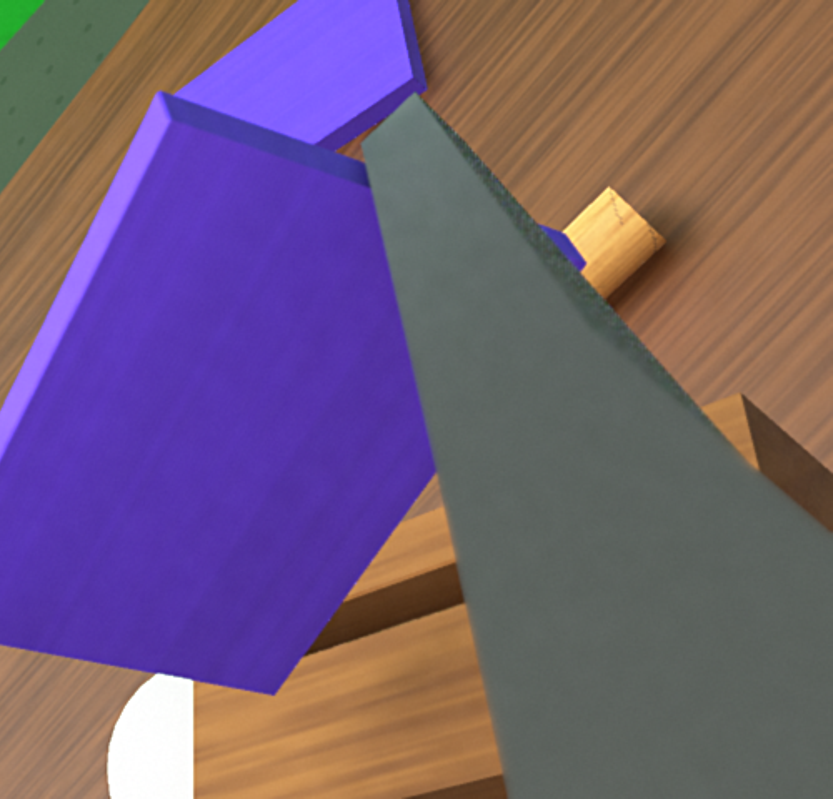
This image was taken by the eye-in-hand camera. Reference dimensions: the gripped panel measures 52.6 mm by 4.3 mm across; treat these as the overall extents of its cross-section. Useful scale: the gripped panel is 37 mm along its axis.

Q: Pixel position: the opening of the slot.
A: [446, 585]

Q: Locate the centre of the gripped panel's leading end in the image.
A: [408, 486]

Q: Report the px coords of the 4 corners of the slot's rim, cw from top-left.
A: [244, 635], [692, 475], [702, 521], [245, 674]

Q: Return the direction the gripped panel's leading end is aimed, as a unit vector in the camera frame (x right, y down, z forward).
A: [0.90, 0.24, 0.37]

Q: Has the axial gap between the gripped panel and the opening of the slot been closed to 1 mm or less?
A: No

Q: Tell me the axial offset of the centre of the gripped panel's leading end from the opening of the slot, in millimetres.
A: 18.5

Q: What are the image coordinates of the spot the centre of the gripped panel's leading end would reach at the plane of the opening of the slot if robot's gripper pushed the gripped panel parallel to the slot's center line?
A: [522, 557]

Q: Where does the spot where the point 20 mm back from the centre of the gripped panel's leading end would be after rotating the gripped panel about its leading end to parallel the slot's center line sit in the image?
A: [260, 396]

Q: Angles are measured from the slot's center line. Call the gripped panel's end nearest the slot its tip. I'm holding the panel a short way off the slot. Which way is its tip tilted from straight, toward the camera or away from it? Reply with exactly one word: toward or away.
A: toward

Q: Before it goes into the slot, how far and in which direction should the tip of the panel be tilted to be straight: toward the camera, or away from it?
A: 13° away from the camera

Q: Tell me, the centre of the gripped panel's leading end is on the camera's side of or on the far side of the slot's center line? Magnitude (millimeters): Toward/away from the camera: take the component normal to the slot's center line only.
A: 6.1 mm to the camera's side

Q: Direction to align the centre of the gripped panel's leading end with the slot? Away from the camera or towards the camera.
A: Away

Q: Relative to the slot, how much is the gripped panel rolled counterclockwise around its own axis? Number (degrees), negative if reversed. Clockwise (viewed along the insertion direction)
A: +21

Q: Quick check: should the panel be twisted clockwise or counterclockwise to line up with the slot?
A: clockwise

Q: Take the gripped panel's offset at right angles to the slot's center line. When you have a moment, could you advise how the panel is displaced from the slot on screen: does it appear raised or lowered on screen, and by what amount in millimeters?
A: Raised, 6.1 mm

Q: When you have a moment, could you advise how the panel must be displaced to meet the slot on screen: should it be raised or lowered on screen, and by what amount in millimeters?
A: Lowered, 6.1 mm
